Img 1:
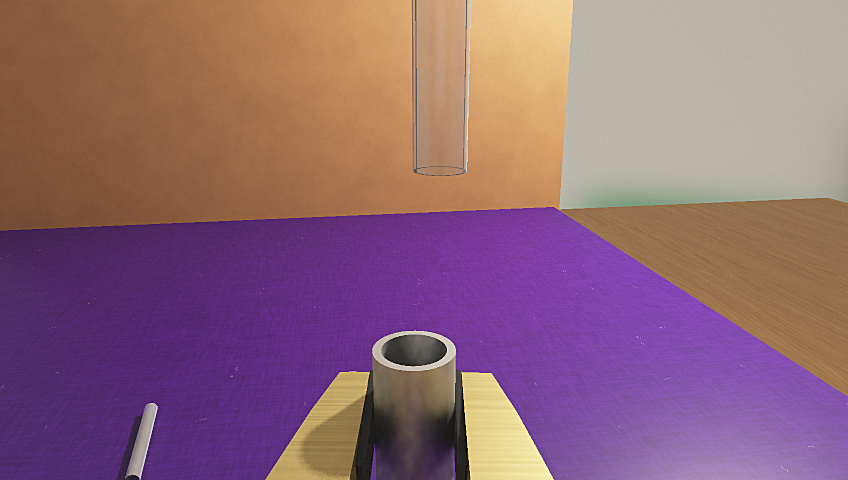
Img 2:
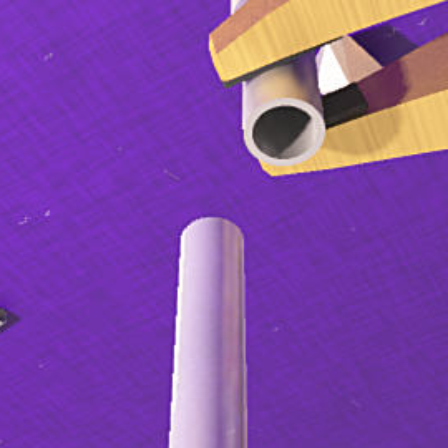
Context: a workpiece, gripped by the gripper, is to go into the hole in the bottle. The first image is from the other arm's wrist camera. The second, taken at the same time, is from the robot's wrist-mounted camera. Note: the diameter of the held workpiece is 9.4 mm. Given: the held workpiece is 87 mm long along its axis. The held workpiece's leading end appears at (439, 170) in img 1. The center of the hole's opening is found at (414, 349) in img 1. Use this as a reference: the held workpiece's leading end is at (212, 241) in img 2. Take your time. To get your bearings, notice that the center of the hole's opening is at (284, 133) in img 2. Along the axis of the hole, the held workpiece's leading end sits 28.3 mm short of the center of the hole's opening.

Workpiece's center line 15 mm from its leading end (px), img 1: (440, 80)
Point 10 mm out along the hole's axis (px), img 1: (413, 294)
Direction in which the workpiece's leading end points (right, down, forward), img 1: [0.00, 0.95, 0.30]
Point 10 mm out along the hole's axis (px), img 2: (286, 167)
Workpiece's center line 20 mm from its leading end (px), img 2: (210, 338)
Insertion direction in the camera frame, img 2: [0.01, -0.67, 0.74]
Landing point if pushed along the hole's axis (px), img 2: (215, 134)
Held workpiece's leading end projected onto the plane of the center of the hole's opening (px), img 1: (438, 320)

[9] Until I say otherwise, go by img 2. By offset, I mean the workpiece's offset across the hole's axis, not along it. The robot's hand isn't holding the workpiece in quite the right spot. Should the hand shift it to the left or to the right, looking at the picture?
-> It should shift it to the right.

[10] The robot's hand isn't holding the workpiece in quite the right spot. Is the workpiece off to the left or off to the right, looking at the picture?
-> It's off to the left.

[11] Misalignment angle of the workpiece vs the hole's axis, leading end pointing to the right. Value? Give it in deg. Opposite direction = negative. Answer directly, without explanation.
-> 0

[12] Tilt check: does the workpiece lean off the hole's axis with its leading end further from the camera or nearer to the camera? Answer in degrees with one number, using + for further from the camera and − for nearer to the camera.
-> 0
